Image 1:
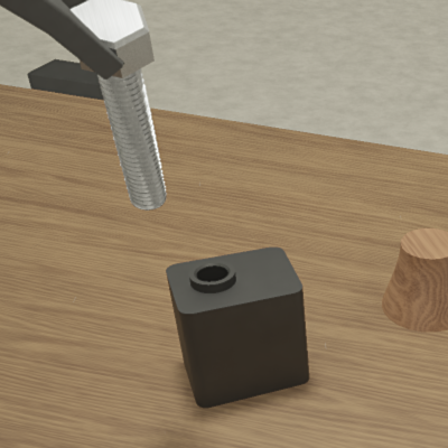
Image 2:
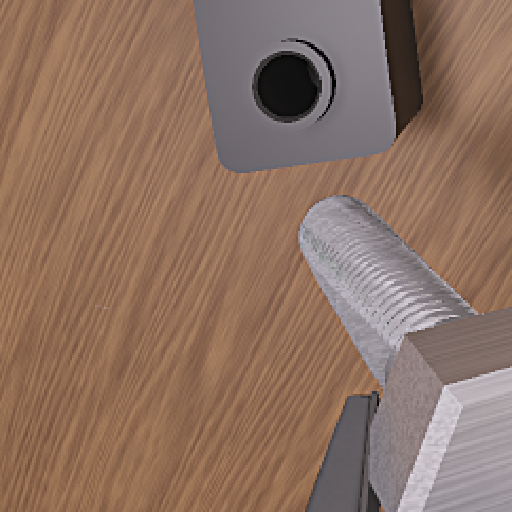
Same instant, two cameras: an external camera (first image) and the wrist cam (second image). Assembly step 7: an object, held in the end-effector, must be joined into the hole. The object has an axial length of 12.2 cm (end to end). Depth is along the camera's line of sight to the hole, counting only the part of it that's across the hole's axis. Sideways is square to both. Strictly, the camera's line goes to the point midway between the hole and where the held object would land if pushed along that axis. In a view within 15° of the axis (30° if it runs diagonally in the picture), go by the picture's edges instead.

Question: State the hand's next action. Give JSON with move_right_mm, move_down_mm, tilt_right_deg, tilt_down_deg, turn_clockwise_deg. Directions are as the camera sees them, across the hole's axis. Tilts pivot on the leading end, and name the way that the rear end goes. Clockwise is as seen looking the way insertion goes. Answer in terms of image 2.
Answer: {"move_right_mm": -30.0, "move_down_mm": -28.5, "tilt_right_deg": -22, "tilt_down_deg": 0, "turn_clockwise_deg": 0}
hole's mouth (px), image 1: (212, 272)
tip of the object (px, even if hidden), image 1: (148, 197)
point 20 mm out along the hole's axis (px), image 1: (208, 246)
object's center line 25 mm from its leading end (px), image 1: (141, 167)
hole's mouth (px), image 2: (286, 86)
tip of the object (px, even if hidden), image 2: (338, 233)
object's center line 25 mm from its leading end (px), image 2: (360, 262)
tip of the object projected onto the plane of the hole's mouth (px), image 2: (383, 170)
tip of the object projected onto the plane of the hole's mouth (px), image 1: (169, 304)
